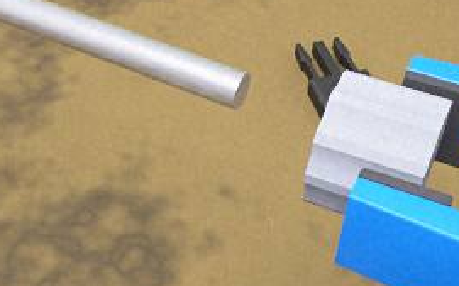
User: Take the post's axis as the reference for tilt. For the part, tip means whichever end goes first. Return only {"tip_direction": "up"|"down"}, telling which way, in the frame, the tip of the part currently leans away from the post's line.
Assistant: {"tip_direction": "down"}

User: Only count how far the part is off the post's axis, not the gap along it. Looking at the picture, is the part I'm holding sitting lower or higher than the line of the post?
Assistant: lower

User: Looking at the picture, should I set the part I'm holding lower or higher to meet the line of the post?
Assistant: higher

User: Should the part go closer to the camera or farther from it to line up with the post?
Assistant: Closer

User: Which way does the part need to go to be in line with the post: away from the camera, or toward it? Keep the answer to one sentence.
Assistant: It needs to go toward the camera.
